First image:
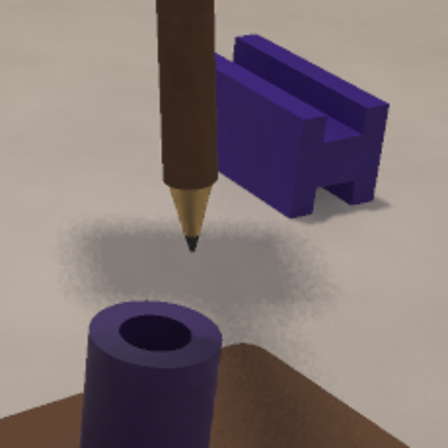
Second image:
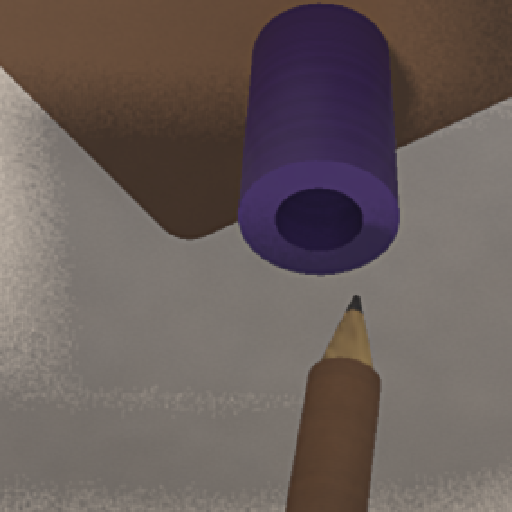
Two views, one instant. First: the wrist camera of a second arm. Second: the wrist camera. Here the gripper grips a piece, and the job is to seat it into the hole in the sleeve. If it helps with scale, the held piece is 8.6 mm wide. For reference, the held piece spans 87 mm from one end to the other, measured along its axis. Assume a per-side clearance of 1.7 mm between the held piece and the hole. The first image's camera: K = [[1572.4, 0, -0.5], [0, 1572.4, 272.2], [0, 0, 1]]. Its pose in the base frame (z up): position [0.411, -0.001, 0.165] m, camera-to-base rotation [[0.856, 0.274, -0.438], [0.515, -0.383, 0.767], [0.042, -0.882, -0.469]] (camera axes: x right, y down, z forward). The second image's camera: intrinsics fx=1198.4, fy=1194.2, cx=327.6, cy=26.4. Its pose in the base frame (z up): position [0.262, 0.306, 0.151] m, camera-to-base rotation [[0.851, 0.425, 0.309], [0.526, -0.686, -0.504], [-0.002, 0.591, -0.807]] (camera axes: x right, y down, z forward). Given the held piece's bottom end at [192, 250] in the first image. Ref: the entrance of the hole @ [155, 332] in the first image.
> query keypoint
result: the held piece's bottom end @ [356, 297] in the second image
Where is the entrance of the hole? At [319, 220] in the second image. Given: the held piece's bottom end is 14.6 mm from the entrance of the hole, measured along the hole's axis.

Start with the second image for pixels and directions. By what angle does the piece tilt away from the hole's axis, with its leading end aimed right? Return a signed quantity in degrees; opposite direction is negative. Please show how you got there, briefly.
Leading end at [356, 297]
20 mm back along its center line: [337, 434]
If it were straight, that would be at [359, 436]
The difference has a component of 22.5 px left
At about 8.99 px/mm, that's 22.5 / 8.99 = 2.5 mm
Its back end leans asin(2.5 / 20) = 7° that way, so its leading end points right
Final answer: 7
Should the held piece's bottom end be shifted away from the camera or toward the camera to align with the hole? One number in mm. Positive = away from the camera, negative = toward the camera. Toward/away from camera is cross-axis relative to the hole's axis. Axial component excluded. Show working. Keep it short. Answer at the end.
The second image: leading end at [356, 297], hole at [319, 220]
The first image: leading end at [192, 250], hole at [155, 332]
Let g be the gap along the axis, d the offset away from the second image's camera, and s the offset to the right in the second image
s ≈ 4.8 mm
In the second image it looks 9.5 mm out along the axis: 0.71 g + 0.7 d - 0.01 s = 9.5
In the first image it looks 13.7 mm out along the axis: 0.87 g - 0.49 d + 0.08 s = 13.7
Solving: g = 14.6 mm, d = -1.2 mm
Final answer: 1.2
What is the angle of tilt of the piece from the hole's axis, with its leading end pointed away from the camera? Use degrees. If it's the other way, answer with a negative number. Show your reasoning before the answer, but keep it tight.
If it were straight, the piece would be seen about 49° from end-on
It's seen about 49° from end-on
Its back end leans 49 - 49 = 0°
Final answer: 0
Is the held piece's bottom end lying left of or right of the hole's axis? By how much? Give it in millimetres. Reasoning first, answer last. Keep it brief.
Leading end at [356, 297], hole at [319, 220]
Gap along the axis ≈ 14.6 mm
Pushed straight in, it lands at [354, 213]
Its miss has a component of 35.7 px right
Scale that way ≈ 7.42 px/mm
Offset = 35.7 / 7.42 = 4.8 mm
Final answer: Right, 4.8 mm
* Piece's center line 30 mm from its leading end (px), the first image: [187, 75]
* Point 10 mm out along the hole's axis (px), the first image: [160, 279]
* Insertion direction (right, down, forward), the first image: [-0.04, 0.88, 0.47]
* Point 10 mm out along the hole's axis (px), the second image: [318, 276]
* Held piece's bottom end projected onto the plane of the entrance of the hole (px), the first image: [183, 329]
